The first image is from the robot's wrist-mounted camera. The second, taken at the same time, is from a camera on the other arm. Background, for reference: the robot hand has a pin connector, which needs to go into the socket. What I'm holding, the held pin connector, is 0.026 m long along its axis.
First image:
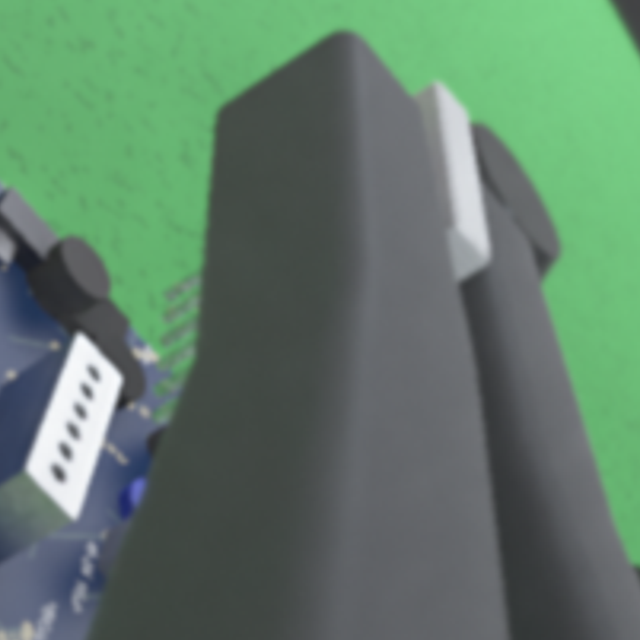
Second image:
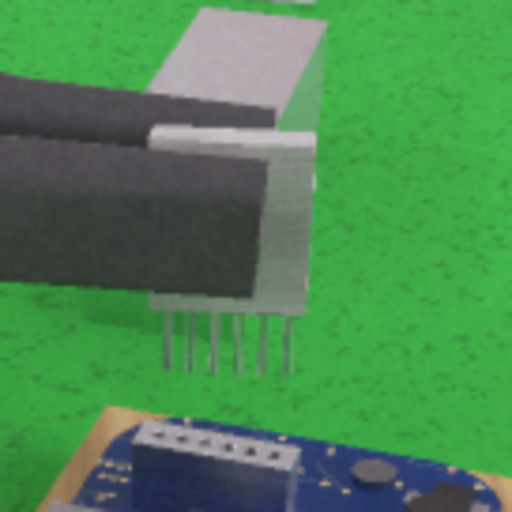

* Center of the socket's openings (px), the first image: [77, 420]
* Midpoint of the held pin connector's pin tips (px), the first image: [161, 354]
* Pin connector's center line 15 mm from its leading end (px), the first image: [332, 246]
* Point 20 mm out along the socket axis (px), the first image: [298, 282]
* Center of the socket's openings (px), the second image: [216, 444]
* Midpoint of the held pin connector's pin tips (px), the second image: [226, 372]
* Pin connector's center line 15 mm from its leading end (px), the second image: [229, 237]
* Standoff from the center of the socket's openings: 8.5 mm
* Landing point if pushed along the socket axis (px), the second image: [221, 442]
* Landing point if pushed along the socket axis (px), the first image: [72, 411]
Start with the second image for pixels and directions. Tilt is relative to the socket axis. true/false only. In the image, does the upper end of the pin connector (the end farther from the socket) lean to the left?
true
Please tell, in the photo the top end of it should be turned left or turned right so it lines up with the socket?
right
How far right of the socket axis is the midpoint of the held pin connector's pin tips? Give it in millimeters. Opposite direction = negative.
+0.6
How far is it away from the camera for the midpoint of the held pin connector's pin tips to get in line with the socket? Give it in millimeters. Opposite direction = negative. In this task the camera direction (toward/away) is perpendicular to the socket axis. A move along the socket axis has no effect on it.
-0.5
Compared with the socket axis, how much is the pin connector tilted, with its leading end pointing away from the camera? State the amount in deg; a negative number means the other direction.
-1
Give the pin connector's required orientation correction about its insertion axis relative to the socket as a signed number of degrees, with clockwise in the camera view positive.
11°
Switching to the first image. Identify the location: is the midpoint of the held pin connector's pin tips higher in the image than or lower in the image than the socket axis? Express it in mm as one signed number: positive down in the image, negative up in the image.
-0.8
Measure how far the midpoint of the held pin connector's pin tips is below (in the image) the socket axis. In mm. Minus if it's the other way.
-0.8
